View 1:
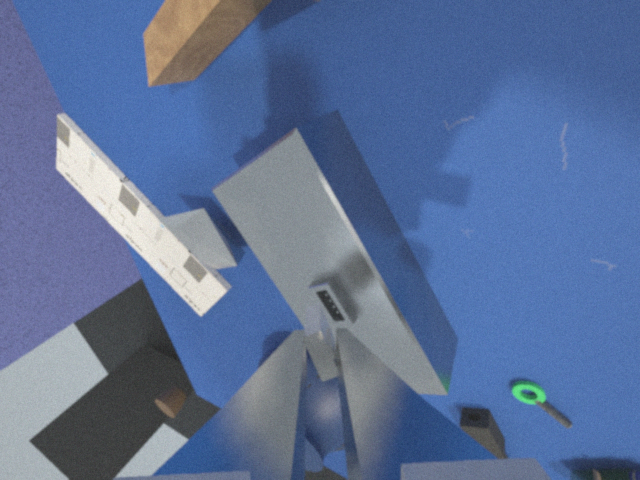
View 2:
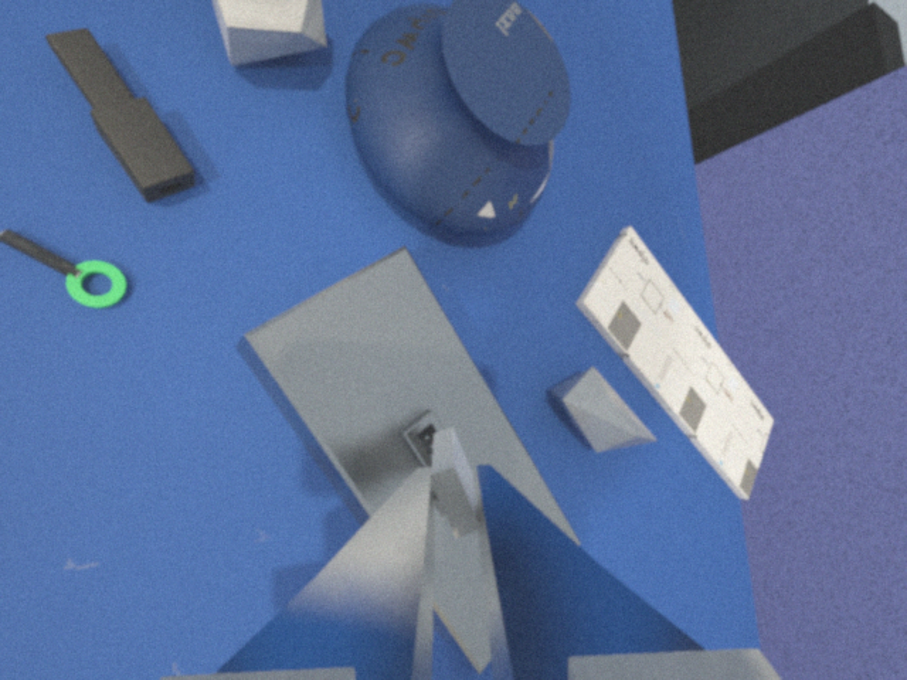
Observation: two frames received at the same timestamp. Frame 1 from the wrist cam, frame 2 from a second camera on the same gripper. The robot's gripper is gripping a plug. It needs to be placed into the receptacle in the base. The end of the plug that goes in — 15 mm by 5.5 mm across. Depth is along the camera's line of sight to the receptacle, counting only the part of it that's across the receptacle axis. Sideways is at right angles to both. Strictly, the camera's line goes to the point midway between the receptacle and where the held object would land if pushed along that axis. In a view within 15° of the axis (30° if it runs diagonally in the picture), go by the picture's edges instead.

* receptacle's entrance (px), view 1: [330, 306]
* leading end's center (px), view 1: [320, 321]
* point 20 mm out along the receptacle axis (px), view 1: [305, 343]
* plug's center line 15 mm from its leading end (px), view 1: [320, 343]
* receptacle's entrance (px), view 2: [437, 451]
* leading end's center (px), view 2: [453, 454]
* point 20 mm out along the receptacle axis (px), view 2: [475, 459]
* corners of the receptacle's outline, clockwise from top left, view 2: [415, 435], [431, 422], [458, 465], [444, 479]
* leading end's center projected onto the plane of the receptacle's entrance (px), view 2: [437, 450]
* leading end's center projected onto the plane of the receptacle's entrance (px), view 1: [330, 306]
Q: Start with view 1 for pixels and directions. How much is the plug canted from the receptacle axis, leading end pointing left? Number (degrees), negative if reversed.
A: 16.5
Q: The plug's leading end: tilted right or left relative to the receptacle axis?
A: left
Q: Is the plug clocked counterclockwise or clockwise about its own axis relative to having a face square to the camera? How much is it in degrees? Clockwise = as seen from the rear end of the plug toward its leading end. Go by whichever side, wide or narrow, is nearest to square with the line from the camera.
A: counterclockwise, 19.4 degrees
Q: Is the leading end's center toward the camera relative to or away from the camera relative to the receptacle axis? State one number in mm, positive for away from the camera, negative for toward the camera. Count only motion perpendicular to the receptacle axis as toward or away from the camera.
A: 0.0
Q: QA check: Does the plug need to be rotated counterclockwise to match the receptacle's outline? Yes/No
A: Yes
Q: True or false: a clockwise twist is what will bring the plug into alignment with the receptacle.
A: False
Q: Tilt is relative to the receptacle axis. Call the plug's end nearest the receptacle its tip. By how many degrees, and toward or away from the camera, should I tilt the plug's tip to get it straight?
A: 31.1 degrees, toward the camera.
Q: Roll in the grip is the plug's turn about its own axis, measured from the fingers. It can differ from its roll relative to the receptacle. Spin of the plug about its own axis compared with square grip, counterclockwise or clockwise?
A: counterclockwise
